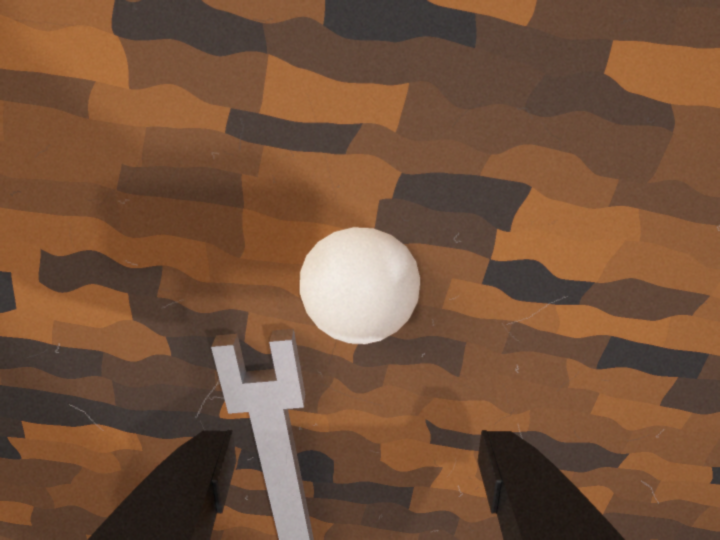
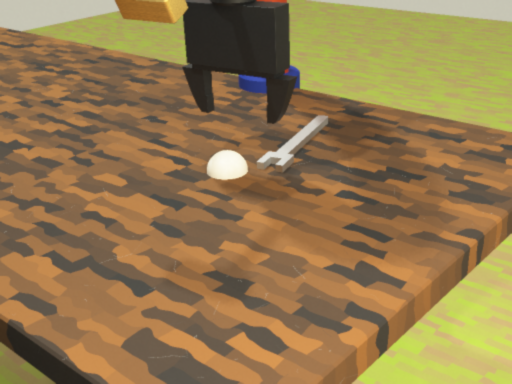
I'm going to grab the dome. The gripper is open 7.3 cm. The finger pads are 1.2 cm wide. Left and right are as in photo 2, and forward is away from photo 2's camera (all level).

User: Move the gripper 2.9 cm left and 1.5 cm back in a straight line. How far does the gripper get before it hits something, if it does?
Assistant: All the way
